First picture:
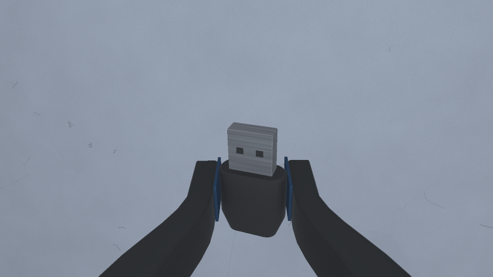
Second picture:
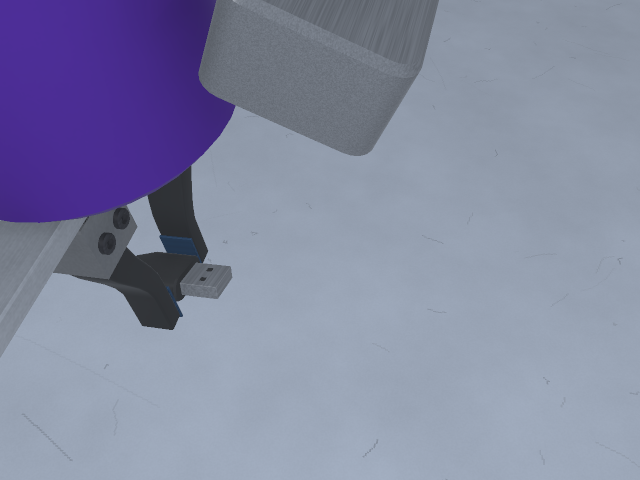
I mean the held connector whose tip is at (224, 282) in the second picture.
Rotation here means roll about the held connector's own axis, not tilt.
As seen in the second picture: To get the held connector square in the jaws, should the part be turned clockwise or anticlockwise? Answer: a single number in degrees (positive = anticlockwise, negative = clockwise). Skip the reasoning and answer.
19
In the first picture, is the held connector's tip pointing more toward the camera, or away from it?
Toward
